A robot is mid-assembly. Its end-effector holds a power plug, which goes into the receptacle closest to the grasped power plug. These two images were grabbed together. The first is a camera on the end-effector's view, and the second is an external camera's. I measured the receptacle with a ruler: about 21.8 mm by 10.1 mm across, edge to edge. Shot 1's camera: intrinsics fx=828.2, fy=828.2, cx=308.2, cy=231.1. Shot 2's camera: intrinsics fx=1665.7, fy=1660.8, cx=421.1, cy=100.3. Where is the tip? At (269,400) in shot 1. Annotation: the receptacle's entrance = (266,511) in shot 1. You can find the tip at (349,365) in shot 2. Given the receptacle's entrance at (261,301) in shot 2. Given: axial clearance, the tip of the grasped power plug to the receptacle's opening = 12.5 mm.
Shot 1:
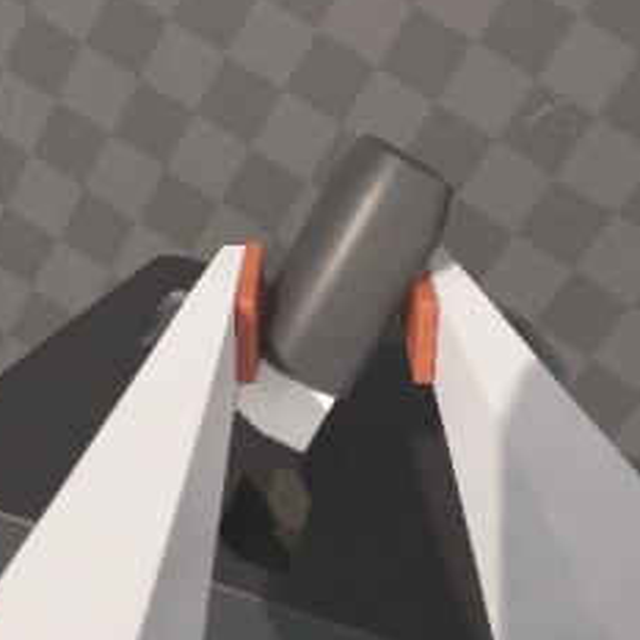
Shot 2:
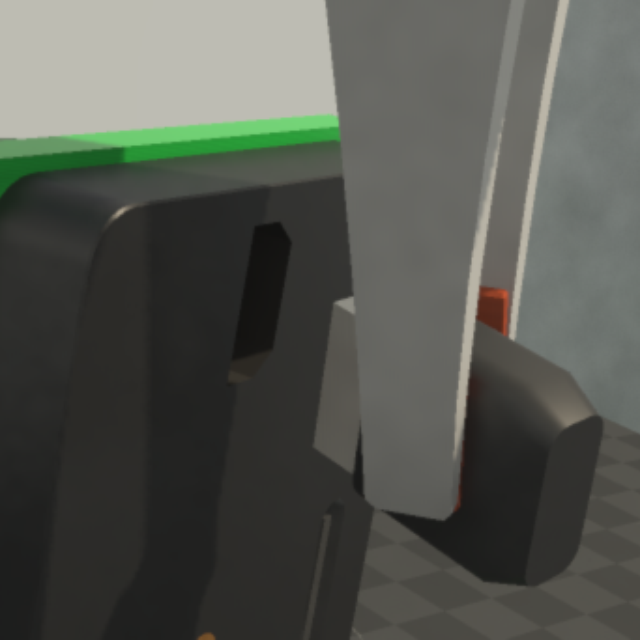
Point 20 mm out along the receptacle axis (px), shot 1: (301,376)
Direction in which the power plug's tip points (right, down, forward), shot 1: [-0.48, 0.86, 0.18]
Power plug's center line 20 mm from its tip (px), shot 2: (458,434)
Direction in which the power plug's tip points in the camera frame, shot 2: [-0.70, -0.33, 0.63]
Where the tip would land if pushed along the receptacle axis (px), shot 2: (270,338)
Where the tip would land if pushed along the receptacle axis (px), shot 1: (249,479)

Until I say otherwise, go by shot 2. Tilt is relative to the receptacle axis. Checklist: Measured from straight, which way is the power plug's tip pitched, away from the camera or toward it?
The tip is pitched 12° away from the camera.

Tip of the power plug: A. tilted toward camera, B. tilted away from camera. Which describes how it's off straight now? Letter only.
B

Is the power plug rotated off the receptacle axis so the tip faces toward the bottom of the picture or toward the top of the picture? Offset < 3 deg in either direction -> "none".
Up

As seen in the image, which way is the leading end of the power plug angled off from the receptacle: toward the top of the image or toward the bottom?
top

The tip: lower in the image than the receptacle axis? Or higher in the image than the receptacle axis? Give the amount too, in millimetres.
4.3 mm lower

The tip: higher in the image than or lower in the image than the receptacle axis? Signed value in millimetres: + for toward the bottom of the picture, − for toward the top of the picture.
+4.3

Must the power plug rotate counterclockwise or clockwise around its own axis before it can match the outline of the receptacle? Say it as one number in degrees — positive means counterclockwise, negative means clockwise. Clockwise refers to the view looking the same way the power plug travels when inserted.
-11

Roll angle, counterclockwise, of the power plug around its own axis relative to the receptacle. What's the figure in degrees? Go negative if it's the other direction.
+11

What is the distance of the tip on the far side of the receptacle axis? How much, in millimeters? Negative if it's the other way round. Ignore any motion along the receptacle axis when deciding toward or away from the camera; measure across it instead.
+5.4
